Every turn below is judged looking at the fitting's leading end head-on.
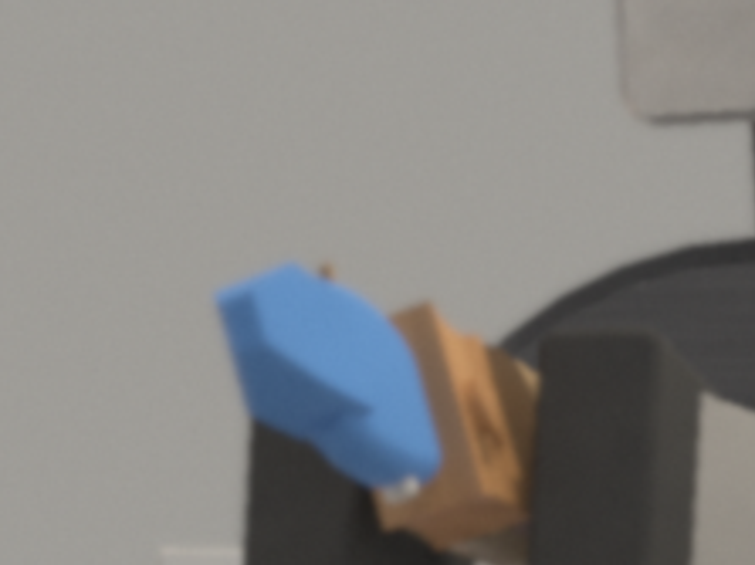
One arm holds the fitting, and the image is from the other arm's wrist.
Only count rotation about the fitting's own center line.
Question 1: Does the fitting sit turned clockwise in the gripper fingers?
no
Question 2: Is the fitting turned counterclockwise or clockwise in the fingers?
counterclockwise
